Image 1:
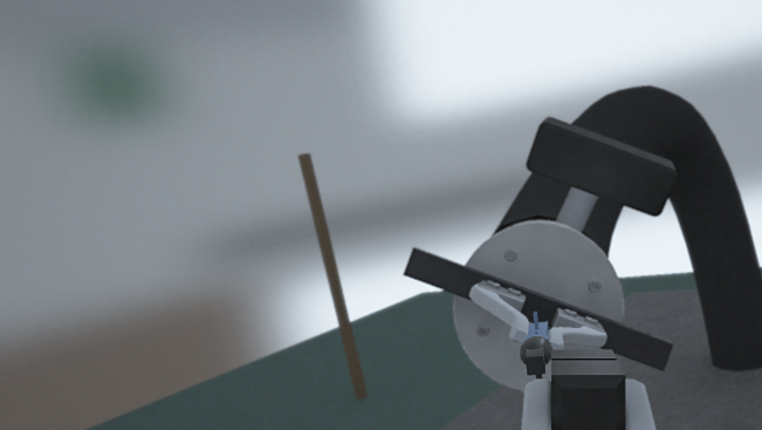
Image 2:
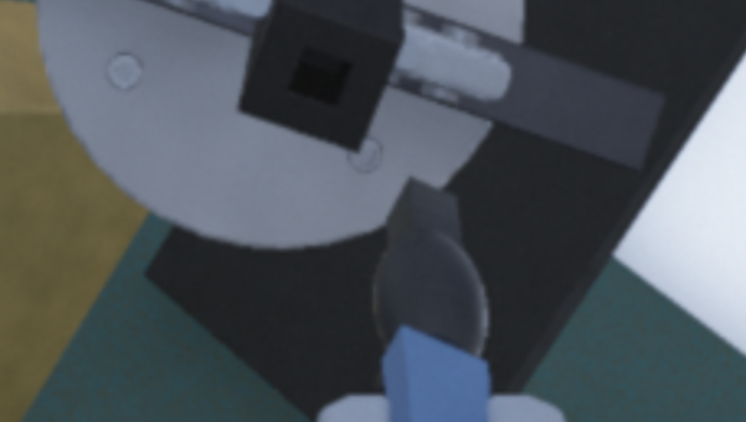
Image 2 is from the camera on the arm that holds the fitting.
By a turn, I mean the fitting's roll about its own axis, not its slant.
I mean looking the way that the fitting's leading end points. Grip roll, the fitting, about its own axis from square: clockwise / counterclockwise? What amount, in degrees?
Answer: 26 degrees clockwise
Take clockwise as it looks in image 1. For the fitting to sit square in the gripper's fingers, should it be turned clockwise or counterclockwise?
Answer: clockwise
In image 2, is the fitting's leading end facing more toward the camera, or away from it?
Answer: away
